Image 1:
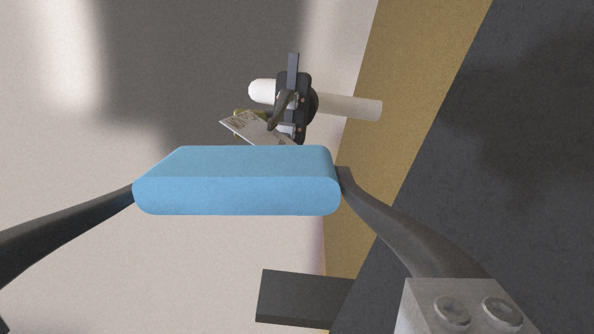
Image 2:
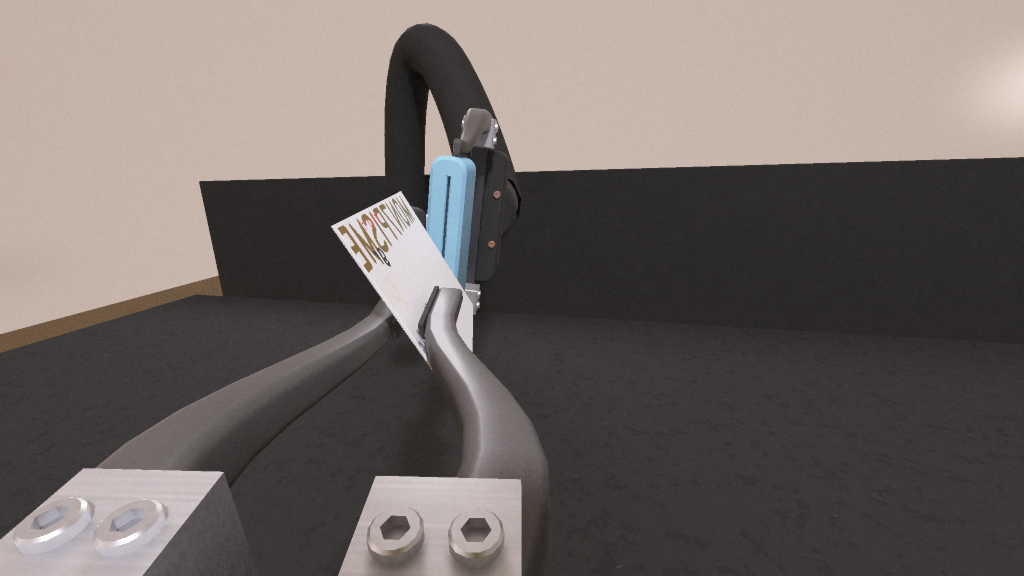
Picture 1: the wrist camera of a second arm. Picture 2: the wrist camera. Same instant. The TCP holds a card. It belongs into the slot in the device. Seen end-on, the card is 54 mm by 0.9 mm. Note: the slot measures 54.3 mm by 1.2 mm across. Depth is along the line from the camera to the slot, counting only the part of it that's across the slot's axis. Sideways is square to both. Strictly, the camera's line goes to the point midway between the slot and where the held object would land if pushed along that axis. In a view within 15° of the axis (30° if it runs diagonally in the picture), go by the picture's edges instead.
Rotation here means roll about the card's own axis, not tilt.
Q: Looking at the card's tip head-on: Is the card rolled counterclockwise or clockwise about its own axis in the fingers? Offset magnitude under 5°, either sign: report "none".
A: Clockwise
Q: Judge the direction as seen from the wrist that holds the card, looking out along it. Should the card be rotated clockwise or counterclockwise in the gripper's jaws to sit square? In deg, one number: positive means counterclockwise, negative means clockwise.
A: -30
